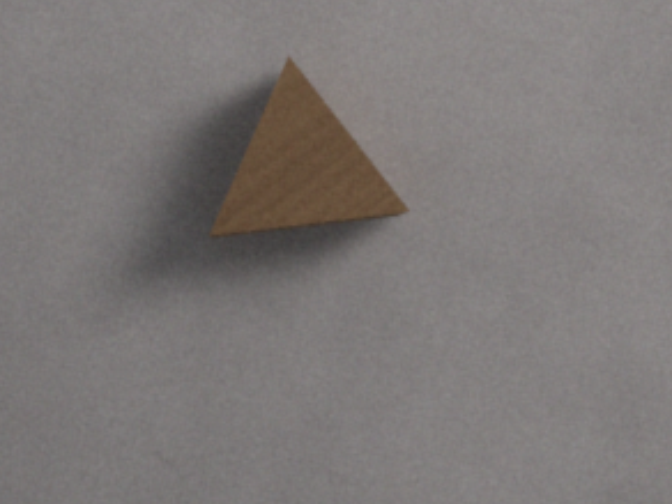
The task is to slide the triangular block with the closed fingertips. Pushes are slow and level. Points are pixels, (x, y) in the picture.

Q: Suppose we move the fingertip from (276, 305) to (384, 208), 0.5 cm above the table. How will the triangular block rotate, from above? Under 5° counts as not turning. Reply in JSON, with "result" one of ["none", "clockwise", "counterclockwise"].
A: {"result": "counterclockwise"}
